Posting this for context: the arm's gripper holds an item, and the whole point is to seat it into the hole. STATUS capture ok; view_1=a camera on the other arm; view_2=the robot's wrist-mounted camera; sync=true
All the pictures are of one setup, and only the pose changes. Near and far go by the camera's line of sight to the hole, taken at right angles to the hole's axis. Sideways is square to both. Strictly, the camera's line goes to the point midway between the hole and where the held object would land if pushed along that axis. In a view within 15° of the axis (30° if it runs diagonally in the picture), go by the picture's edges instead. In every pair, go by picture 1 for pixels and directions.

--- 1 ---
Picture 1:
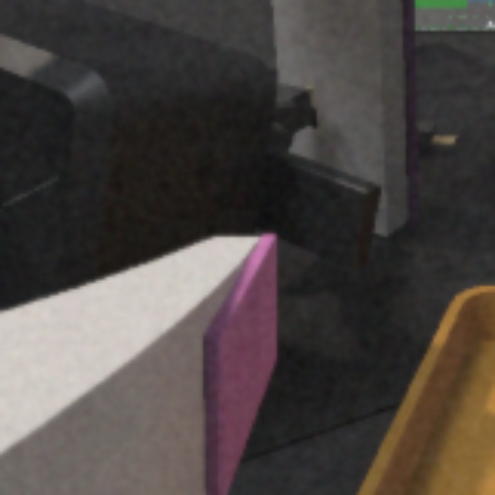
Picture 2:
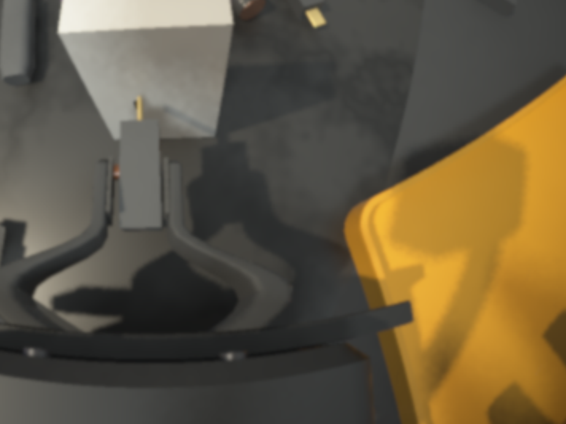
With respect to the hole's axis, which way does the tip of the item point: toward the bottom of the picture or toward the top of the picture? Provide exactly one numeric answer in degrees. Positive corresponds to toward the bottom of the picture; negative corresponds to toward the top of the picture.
-1
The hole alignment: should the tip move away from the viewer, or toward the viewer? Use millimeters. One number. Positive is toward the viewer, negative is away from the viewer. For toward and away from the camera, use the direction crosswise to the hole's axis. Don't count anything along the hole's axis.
-4.8
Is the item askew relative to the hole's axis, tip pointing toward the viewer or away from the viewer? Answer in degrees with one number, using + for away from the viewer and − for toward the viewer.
1
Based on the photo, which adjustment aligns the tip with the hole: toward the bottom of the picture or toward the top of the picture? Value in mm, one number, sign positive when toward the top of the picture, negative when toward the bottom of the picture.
-6.0
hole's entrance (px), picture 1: [313, 118]

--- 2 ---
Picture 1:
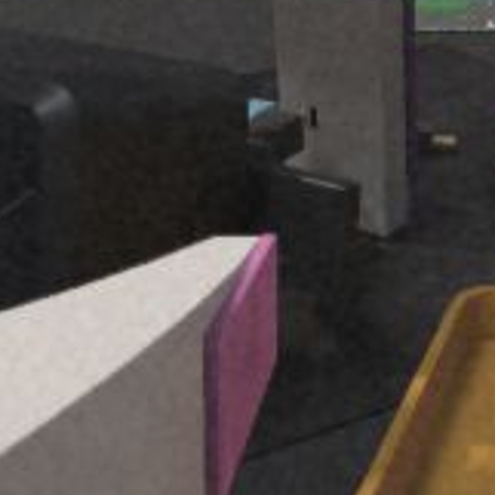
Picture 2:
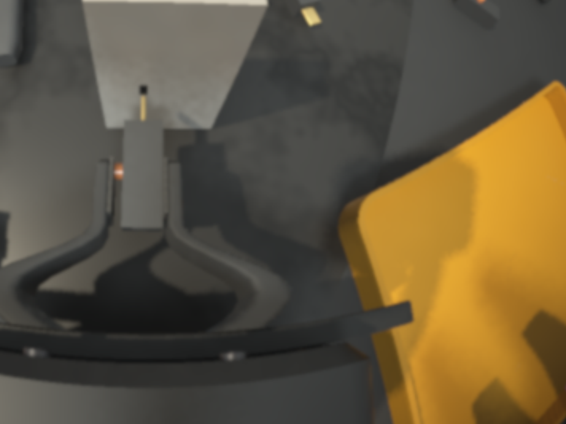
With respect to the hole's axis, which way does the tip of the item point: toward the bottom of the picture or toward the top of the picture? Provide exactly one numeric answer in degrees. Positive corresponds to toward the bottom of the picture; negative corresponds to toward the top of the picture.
0
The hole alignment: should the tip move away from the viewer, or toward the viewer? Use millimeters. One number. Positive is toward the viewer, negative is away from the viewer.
0.0
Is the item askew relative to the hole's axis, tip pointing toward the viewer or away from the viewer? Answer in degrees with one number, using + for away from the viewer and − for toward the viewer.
0
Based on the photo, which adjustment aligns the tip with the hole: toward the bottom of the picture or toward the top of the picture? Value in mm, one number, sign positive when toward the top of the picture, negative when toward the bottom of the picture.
0.0
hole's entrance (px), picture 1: [313, 118]

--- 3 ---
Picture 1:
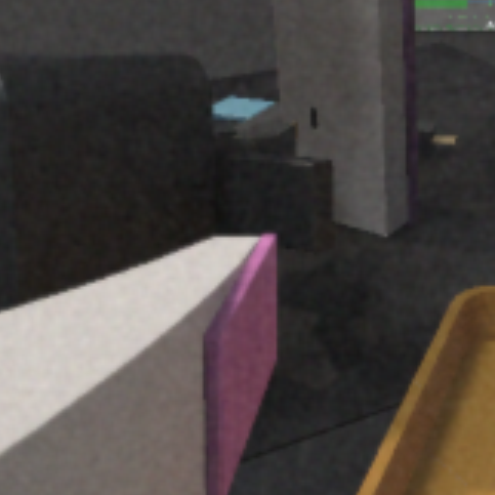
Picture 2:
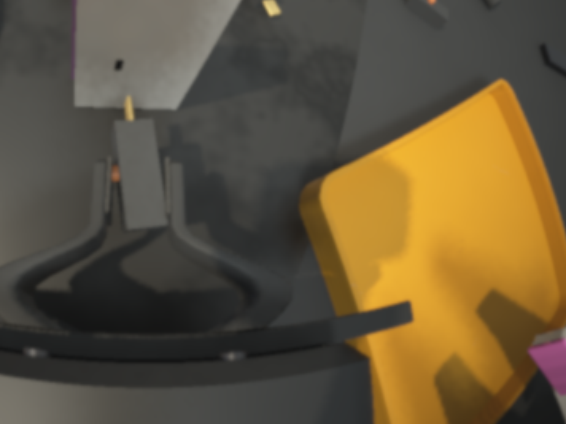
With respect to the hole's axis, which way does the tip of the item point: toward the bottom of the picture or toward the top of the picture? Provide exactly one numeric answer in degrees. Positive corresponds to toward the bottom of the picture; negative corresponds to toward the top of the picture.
-3
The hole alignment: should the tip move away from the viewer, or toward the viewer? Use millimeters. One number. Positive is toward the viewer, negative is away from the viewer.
-2.1
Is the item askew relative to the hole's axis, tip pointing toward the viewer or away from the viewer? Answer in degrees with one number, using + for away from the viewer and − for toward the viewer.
5
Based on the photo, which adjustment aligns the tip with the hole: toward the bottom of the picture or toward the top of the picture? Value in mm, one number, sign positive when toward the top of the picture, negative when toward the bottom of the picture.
1.1
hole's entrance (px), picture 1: [313, 118]

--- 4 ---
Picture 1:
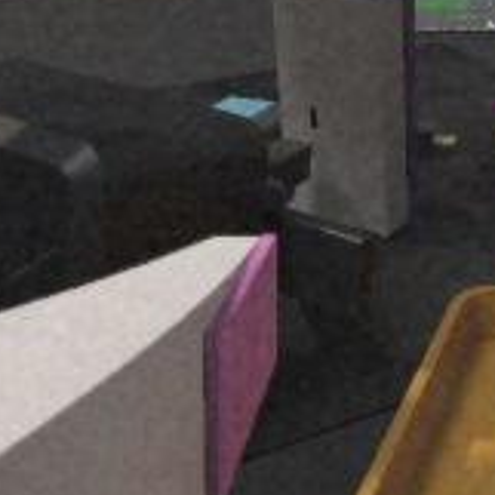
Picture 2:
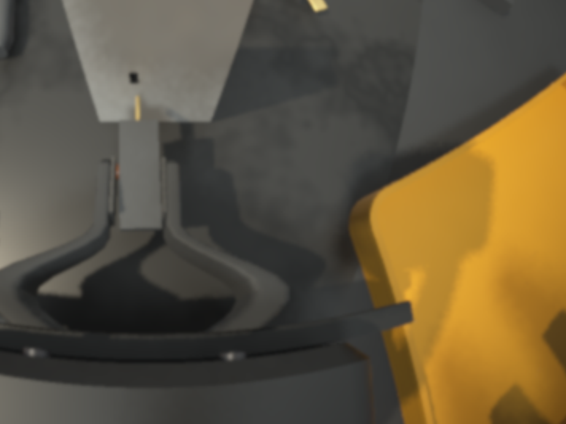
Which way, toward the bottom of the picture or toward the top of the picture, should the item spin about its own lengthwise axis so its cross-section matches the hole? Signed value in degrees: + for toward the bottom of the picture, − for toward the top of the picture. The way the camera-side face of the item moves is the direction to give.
-2
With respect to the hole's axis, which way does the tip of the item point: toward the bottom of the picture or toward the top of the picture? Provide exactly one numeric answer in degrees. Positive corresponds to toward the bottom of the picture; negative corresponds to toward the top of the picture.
-2
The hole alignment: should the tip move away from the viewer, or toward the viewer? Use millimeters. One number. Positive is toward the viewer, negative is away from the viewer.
3.6
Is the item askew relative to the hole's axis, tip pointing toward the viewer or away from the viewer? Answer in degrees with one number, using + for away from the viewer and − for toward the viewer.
1
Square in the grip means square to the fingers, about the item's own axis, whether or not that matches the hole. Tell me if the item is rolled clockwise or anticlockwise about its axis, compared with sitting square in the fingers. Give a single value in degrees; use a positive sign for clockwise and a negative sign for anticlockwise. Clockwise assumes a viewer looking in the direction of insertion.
0
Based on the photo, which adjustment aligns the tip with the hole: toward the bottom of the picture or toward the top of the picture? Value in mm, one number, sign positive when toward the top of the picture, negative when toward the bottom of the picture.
7.7
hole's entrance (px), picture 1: [313, 118]
